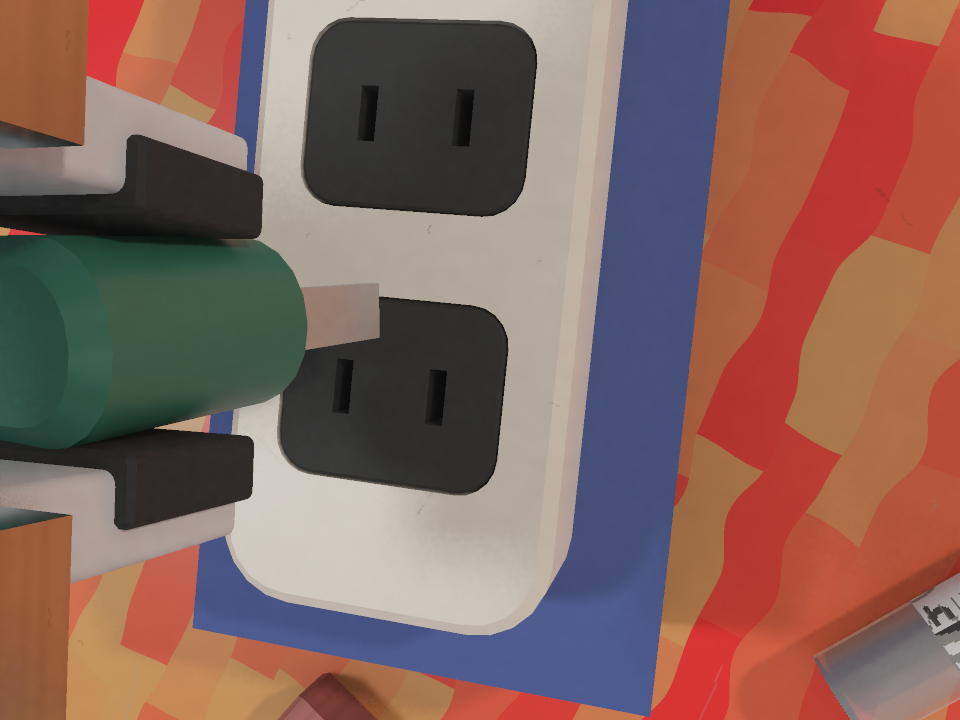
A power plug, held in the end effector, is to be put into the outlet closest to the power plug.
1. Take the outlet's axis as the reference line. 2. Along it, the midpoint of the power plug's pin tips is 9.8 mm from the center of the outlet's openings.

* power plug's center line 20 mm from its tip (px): [210, 321]
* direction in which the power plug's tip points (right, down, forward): [0.45, -0.11, 0.88]
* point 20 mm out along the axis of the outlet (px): [328, 403]
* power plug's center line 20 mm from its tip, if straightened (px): [251, 302]
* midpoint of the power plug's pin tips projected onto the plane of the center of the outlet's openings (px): [360, 310]
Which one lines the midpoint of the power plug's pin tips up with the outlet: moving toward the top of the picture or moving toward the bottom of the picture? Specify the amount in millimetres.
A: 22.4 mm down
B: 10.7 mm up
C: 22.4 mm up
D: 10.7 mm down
D
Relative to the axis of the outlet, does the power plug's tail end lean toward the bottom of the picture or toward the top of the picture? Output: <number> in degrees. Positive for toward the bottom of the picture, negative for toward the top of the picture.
4
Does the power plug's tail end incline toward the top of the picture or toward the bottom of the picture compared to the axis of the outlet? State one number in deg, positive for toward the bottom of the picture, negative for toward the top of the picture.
4
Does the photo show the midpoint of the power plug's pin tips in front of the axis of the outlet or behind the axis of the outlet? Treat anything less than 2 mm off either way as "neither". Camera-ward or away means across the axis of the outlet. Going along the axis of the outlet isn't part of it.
behind
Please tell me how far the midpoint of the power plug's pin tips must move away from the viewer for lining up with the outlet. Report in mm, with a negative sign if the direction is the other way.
-3.3
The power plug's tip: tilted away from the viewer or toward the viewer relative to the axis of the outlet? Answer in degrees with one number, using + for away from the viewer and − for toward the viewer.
-14
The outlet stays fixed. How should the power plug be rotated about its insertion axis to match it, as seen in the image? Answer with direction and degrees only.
clockwise 4 degrees
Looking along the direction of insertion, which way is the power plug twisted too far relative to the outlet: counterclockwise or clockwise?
counterclockwise
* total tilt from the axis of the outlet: 15°
